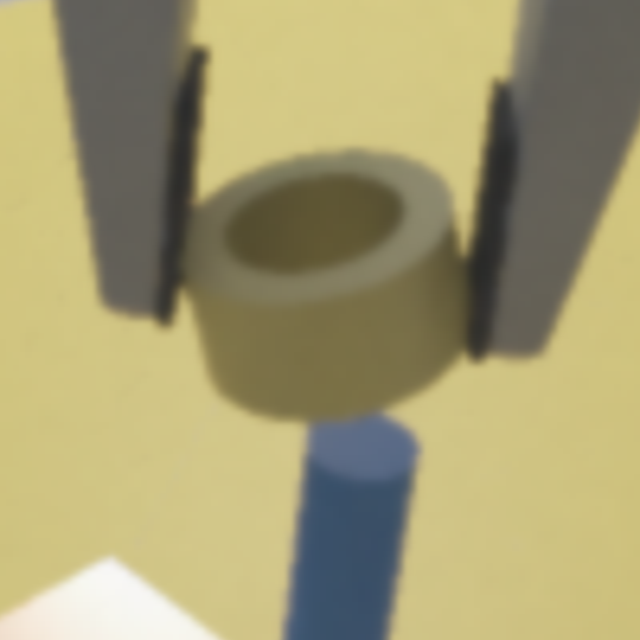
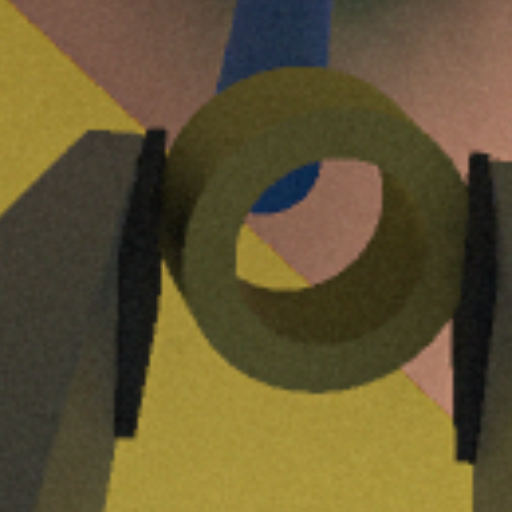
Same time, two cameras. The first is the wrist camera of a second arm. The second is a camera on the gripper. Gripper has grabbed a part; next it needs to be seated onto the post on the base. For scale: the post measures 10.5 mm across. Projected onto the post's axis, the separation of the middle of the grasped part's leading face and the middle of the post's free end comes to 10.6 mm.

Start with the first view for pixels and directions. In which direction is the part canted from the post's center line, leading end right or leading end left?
Right
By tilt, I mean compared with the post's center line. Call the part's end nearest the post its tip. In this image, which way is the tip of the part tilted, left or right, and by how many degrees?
Right, 16 degrees
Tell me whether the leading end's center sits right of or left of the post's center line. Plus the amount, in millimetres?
Left, 3.2 mm
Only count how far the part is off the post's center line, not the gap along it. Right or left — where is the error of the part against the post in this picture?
Left
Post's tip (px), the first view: (362, 443)
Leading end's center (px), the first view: (339, 342)
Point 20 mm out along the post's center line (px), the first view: (389, 254)
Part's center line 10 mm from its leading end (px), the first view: (318, 245)
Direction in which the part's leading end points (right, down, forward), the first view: [0.16, 0.85, 0.51]
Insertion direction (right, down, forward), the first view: [-0.12, 0.86, 0.50]
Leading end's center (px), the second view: (293, 202)
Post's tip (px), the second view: (261, 158)
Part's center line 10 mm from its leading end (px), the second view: (324, 243)
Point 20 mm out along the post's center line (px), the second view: (249, 238)
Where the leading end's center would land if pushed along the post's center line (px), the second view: (297, 162)
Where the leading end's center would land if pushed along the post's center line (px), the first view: (327, 439)
